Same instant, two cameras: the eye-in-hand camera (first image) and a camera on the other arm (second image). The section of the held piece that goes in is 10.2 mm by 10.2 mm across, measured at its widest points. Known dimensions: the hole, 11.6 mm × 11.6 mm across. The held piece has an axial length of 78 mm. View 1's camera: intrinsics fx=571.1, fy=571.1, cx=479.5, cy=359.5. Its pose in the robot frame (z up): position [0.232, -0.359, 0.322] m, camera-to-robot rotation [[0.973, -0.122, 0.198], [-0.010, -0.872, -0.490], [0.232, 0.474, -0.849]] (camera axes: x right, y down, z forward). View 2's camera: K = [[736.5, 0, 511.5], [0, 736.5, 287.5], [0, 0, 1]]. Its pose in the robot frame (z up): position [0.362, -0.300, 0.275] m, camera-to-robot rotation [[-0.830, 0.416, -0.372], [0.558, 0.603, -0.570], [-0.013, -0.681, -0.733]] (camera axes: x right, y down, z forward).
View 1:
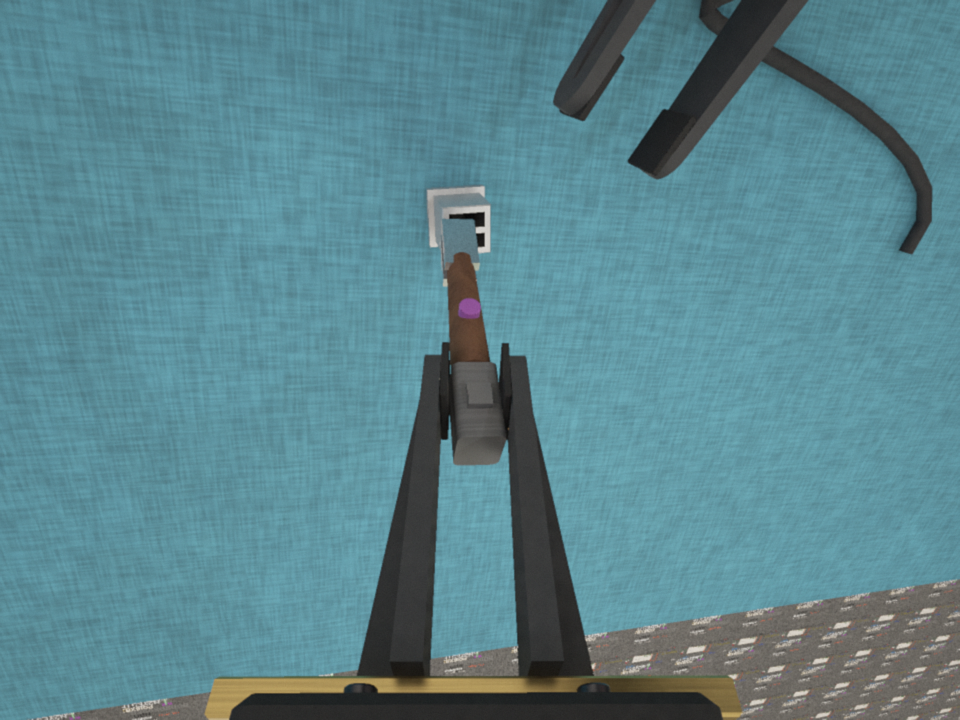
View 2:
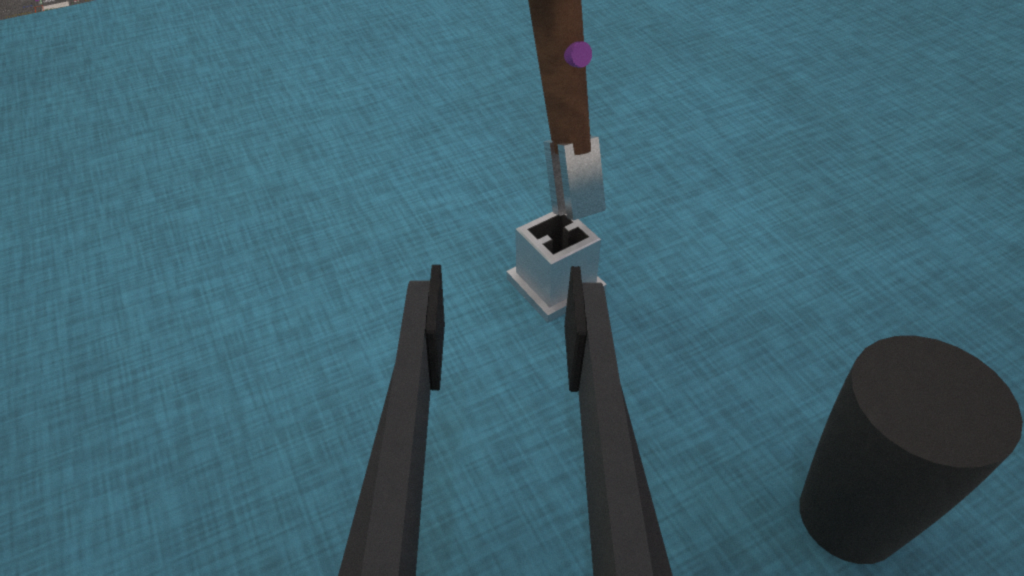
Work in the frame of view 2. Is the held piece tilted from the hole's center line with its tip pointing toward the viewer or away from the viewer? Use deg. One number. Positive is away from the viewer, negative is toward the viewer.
-24

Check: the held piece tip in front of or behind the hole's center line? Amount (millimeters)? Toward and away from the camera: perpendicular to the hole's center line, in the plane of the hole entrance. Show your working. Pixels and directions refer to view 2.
View 2: tip at (579, 212), hole at (558, 233)
View 1: tip at (456, 231), hole at (467, 231)
Let g be the gap along the axis, d the offset away from view 2's camera, and s the offset to the right in view 2
s ≈ 5.3 mm
In view 2 it looks 5.7 mm out along the axis: 0.73 g + 0.68 d - 0.01 s = 5.7
In view 1 it looks -2.8 mm across the axis (right is positive): -0.96 d - 0.28 s = -2.8
Solving: g = 6.6 mm, d = 1.4 mm
Final answer: behind, 1.4 mm

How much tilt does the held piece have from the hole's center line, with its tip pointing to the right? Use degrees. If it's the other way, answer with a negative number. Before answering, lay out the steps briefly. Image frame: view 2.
Tip at (579, 212)
50 mm back along its center line: (555, 12)
If it were straight, that would be at (591, 36)
The difference has a component of 37.9 px to the left
At about 4.42 px/mm, that's 37.9 / 4.42 = 8.6 mm
Its rear end leans asin(8.6 / 50) = 10° that way, so its tip points to the right
Final answer: 10

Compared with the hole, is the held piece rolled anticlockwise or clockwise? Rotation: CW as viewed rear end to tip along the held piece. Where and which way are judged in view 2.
clockwise

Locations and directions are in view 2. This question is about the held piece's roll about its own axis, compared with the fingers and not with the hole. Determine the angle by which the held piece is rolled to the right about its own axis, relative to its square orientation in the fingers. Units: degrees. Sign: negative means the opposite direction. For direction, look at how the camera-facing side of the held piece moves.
-6
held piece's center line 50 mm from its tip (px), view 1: (469, 356)
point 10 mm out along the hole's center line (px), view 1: (474, 239)
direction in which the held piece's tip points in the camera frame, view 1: [-0.09, -0.81, 0.58]
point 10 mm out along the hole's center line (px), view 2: (559, 204)
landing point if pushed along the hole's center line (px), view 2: (577, 230)
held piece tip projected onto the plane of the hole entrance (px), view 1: (452, 225)

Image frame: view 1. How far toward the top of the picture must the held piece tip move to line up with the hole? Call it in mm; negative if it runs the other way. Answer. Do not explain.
-2.2

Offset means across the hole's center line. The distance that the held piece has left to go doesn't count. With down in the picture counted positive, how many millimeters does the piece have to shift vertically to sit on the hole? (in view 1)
2.2 mm
